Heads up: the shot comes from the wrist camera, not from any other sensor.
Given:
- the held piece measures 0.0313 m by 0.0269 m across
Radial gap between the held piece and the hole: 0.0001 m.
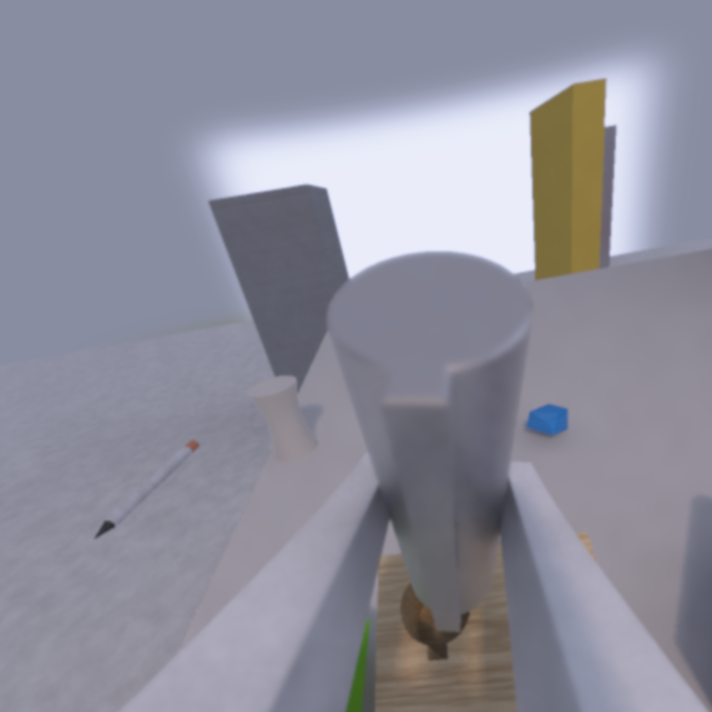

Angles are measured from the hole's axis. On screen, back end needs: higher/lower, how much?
Lower, 3°
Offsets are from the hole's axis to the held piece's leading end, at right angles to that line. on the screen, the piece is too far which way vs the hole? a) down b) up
b
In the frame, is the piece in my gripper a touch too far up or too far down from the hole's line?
up
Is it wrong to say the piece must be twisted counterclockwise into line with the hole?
No
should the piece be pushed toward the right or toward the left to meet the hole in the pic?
toward the left
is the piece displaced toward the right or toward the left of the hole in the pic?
toward the right
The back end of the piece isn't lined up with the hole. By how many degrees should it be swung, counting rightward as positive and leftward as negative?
-5°
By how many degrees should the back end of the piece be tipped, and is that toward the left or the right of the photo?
5°, toward the left.
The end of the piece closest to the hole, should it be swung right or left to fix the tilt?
It should be swung right.
